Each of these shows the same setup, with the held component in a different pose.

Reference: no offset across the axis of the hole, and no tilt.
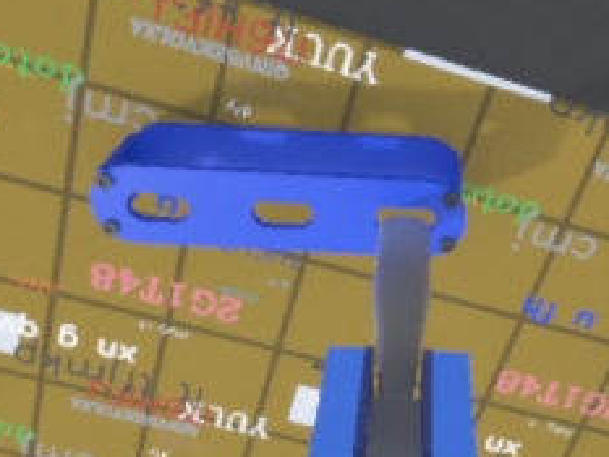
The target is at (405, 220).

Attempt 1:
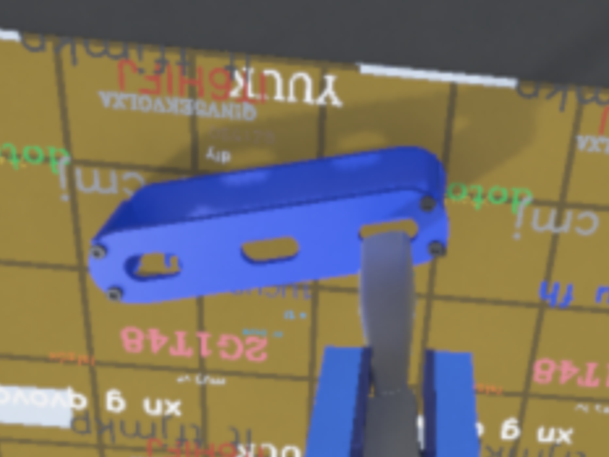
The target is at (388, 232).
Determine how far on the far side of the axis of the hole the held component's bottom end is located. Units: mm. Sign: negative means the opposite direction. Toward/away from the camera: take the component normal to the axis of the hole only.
2
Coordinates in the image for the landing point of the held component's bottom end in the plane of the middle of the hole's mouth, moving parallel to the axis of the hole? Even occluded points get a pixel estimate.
(385, 237)
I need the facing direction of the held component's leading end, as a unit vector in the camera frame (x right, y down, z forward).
[-0.07, -0.38, 0.92]

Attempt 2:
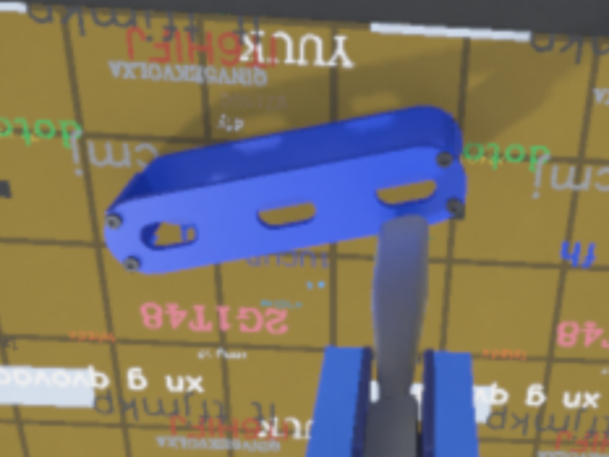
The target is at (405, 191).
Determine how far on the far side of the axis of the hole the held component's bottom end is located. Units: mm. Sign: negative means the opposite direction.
10
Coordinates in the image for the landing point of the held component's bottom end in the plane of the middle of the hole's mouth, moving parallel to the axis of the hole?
(404, 218)
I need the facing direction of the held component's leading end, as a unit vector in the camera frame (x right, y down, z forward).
[-0.01, -0.45, 0.89]

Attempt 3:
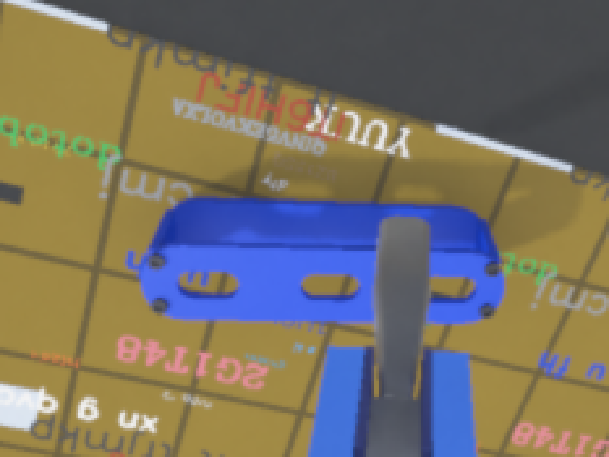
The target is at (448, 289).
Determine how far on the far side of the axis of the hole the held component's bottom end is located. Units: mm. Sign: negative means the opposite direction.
-29
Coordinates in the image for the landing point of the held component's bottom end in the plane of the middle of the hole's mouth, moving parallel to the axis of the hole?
(404, 220)
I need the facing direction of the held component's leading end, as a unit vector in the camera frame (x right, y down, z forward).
[-0.01, -0.45, 0.89]

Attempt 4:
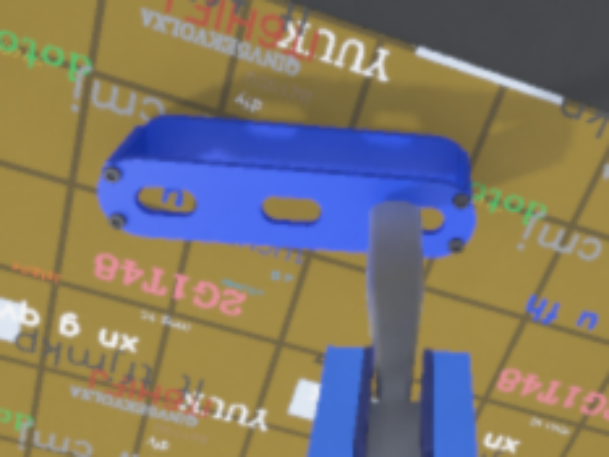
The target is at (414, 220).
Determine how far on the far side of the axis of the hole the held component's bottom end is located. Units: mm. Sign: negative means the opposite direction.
-5
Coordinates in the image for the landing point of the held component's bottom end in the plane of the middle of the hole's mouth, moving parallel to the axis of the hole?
(395, 206)
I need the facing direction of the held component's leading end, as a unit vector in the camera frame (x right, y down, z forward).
[-0.04, -0.52, 0.85]

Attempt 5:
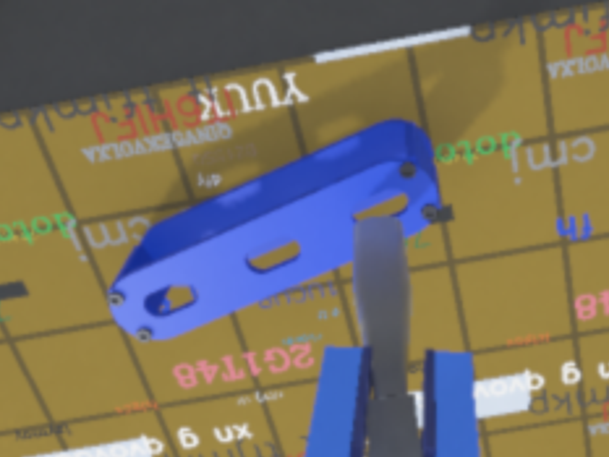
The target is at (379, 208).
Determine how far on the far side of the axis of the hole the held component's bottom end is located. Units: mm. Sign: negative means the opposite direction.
3
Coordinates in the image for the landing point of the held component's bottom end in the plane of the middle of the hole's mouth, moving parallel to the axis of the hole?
(377, 215)
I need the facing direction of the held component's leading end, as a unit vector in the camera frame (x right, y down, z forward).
[-0.10, -0.45, 0.89]

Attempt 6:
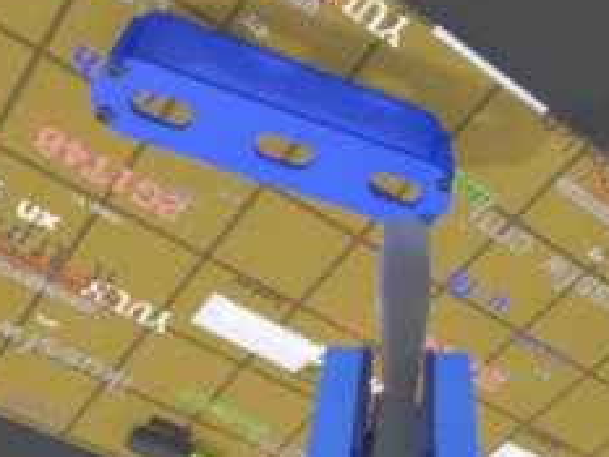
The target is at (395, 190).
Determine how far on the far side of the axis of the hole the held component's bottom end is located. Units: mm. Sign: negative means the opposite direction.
1
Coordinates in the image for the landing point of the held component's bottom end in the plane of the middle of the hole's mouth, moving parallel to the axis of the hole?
(406, 192)
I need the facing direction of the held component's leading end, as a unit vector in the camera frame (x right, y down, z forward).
[-0.01, -0.45, 0.89]

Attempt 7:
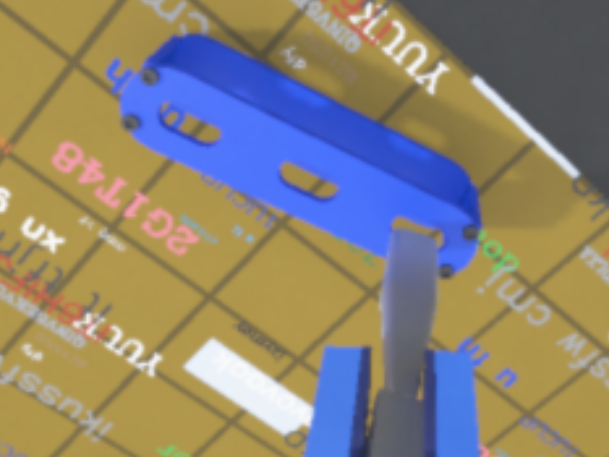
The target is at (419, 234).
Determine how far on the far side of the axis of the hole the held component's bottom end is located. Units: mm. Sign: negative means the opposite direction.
1
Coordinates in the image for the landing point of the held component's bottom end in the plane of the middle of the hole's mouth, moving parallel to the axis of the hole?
(414, 236)
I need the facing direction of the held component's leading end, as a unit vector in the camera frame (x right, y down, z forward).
[0.01, -0.39, 0.92]
